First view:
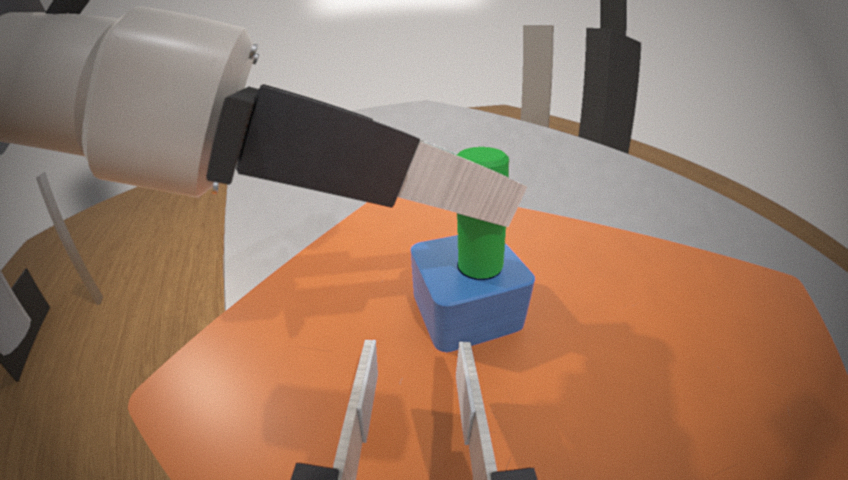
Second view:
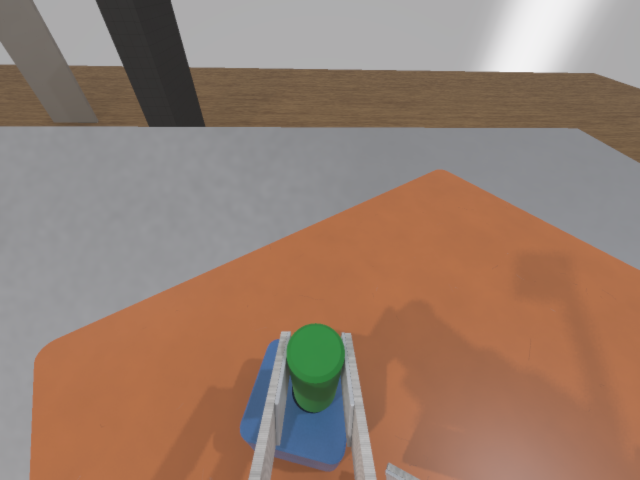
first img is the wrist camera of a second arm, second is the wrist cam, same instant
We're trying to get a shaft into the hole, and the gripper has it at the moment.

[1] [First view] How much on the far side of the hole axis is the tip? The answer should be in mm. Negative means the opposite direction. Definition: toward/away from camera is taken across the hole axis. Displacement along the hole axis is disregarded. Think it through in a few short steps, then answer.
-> The first view: tip at (480, 265), hole at (479, 265)
The second view: tip at (314, 388), hole at (312, 388)
Let g be the gap along the axis, d the offset away from the first view's camera, and s the offset to the right in the first view
s ≈ 0.8 mm
In the first view it looks 0.1 mm out along the axis: 0.8 g + 0.6 d = 0.1
In the second view it looks 1.2 mm across the axis (right is positive): -0.77 d + 0.64 s = 1.2
Solving: g = 0.8 mm, d = -0.9 mm
So: -0.9

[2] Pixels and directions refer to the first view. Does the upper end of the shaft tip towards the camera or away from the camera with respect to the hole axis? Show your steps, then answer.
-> If it were straight, the shaft would be seen about 53° from end-on
It's seen about 51° from end-on
Its upper end leans 53 - 51 = 2° towards the camera, so its tip points away from the camera
So: Towards

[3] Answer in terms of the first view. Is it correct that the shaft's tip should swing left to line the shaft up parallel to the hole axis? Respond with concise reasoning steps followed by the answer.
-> Tip at (480, 265)
50 mm back along its center line: (481, 186)
If it were straight, that would be at (486, 185)
The difference has a component of 4.5 px left
At about 2.0 px/mm, that's 4.5 / 2.0 = 2.2 mm
Its upper end leans asin(2.2 / 50) = 3° that way, so its tip points right
So: Yes

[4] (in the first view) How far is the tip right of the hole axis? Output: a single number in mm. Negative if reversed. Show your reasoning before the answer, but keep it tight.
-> Tip at (480, 265), hole at (479, 265)
Gap along the axis ≈ 0.8 mm
Pushed straight in, it lands at (480, 266)
Its miss has a component of 1.3 px right
Scale that way ≈ 1.71 px/mm
Offset = 1.3 / 1.71 = 0.8 mm
So: 0.8
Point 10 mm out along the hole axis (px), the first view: (480, 251)
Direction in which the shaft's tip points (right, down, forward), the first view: [0.09, 0.83, 0.55]
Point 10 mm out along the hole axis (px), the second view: (313, 383)
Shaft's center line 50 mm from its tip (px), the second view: (315, 362)
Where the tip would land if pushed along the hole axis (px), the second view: (314, 388)

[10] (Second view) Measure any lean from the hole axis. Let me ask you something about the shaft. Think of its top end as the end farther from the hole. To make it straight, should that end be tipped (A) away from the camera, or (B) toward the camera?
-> A

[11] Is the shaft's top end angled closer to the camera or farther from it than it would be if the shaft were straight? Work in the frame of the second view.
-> It's angled closer to the camera.
